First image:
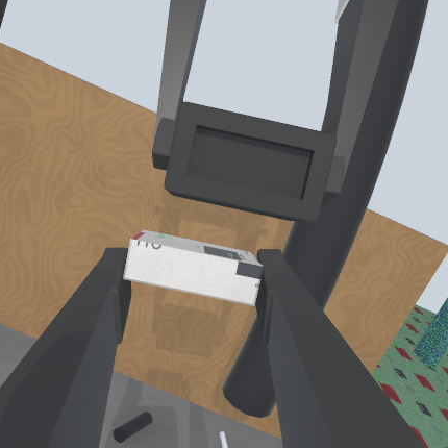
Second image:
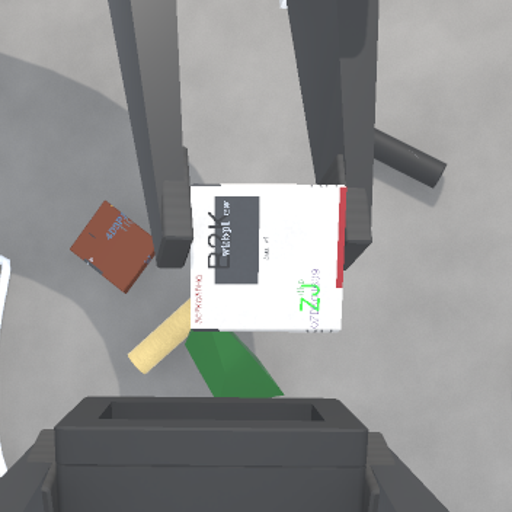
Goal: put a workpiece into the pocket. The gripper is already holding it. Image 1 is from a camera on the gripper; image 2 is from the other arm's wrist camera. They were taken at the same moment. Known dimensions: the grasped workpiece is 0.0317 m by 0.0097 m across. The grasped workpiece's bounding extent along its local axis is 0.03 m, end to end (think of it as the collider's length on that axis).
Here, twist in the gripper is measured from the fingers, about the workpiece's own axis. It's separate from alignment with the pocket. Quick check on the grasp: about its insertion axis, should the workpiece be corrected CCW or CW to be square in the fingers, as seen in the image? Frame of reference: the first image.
CCW

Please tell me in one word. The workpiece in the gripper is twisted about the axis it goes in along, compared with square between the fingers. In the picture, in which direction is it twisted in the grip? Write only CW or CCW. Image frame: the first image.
CW

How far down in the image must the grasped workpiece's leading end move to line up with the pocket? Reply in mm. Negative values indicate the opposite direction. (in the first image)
-28

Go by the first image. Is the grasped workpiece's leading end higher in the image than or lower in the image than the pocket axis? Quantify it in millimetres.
28 mm lower

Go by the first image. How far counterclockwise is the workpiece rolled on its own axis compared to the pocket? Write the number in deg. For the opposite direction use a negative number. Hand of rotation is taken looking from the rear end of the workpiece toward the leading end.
0

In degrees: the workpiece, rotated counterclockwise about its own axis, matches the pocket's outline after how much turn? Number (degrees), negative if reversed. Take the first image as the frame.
0

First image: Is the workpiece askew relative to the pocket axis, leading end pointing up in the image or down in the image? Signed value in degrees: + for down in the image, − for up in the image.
-2

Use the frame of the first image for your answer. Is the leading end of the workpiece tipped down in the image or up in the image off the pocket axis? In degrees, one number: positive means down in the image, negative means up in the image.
-2
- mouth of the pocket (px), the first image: (250, 162)
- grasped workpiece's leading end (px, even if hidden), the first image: (193, 256)
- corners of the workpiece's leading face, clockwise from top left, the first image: (145, 231), (247, 253), (241, 281), (139, 260)
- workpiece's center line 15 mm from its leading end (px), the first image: (193, 264)
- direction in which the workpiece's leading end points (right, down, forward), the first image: [0.00, -0.14, 0.99]
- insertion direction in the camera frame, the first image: [-0.01, -0.10, 1.00]
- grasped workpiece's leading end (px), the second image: (264, 331)
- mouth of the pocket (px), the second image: (211, 410)
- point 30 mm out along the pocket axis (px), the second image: (213, 233)
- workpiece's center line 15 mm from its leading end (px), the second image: (265, 260)
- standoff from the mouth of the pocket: 12 mm
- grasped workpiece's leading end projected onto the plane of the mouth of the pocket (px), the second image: (262, 383)
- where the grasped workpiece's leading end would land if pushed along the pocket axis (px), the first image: (193, 253)
